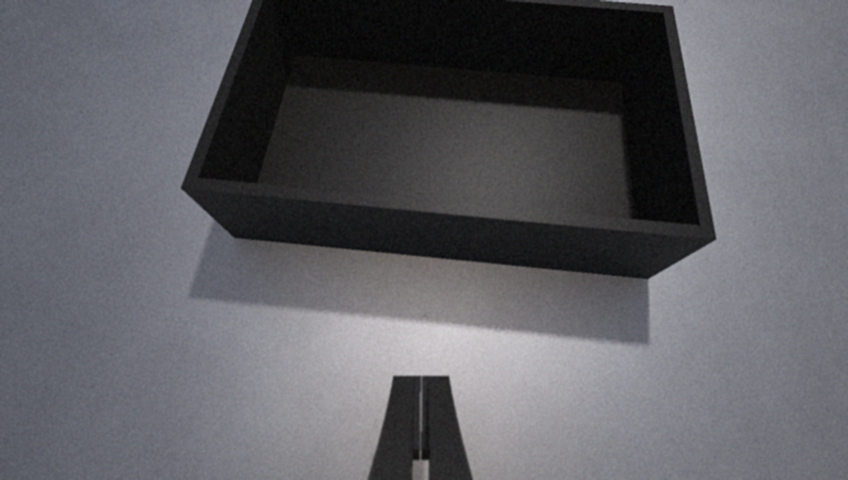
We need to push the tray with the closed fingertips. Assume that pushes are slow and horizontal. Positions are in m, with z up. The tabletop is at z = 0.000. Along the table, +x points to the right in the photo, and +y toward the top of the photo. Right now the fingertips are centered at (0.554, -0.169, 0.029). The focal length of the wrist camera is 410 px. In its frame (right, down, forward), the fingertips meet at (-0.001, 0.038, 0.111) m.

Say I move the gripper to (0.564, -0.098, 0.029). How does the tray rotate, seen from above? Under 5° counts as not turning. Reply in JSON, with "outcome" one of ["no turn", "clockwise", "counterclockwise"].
{"outcome": "no turn"}
